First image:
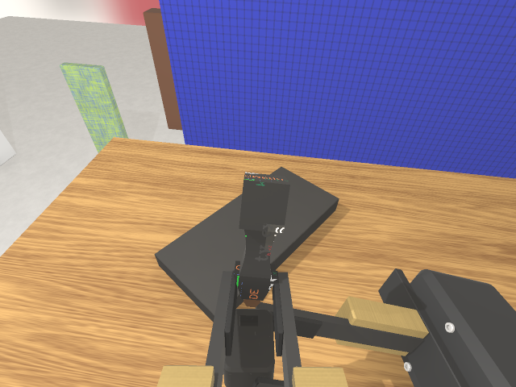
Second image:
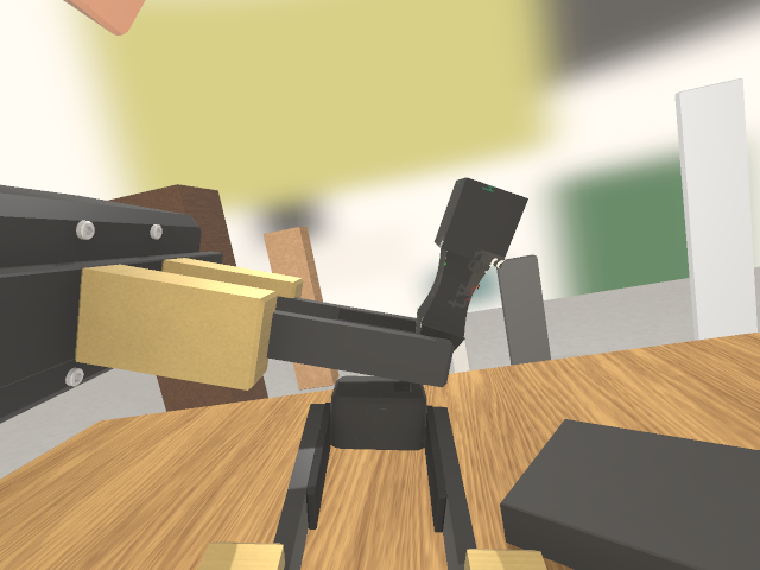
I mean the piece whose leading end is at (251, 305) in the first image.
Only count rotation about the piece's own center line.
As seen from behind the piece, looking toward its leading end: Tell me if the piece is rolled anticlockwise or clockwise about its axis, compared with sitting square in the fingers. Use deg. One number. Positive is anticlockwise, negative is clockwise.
1
